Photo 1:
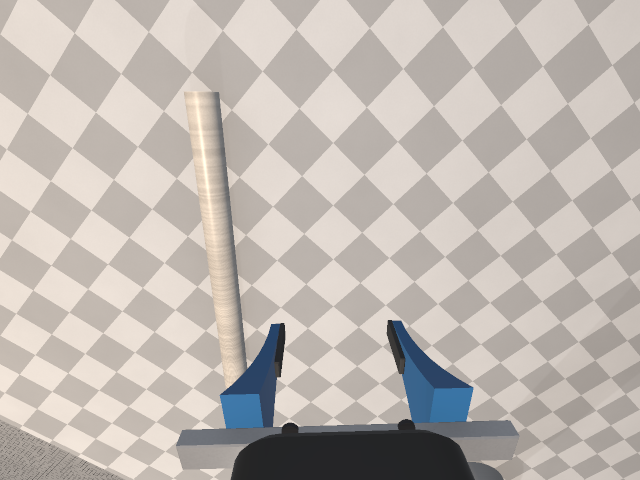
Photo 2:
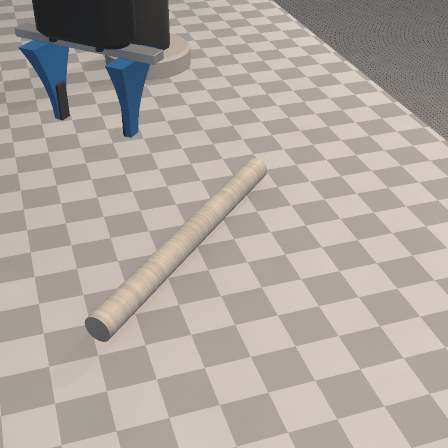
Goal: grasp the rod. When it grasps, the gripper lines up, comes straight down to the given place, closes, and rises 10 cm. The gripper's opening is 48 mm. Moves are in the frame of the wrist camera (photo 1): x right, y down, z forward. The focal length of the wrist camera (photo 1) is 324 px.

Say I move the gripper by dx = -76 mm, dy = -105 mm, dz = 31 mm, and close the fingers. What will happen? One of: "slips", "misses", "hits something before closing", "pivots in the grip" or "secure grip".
secure grip
